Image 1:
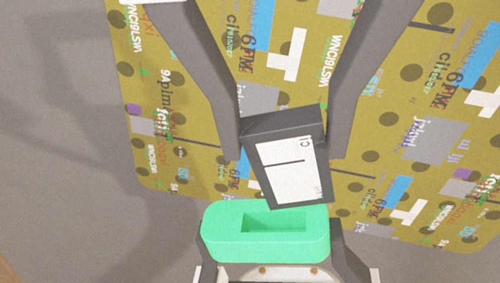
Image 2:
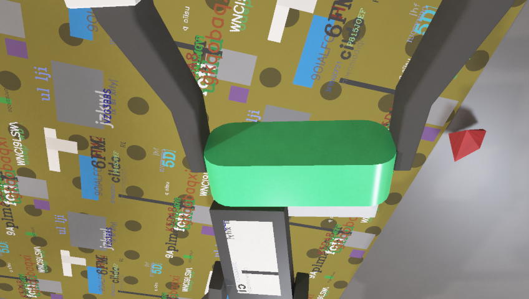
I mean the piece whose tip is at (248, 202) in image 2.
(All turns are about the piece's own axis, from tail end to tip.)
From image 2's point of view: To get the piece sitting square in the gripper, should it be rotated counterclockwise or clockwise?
counterclockwise
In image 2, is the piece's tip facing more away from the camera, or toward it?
toward
